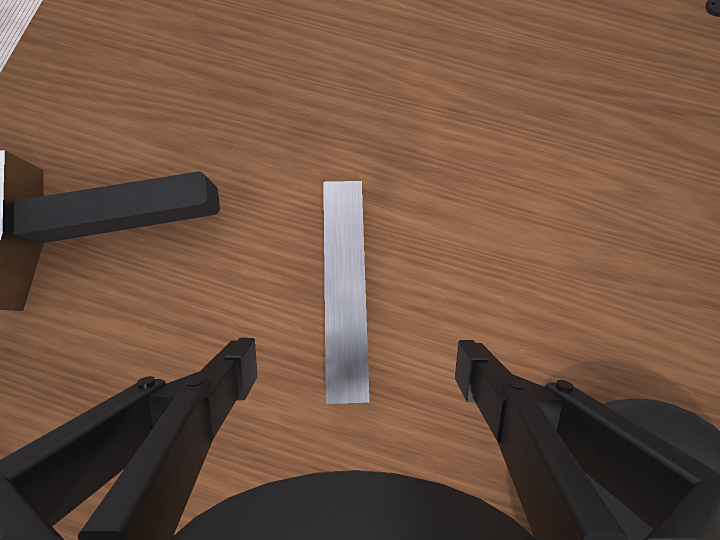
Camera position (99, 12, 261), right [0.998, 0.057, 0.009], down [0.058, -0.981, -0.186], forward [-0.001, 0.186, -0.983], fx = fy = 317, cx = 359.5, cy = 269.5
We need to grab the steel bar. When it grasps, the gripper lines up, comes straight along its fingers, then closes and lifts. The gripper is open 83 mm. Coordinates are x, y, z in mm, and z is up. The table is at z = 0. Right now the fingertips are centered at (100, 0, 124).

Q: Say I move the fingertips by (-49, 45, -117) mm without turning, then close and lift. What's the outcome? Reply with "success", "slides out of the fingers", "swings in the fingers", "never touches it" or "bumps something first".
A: bumps something first
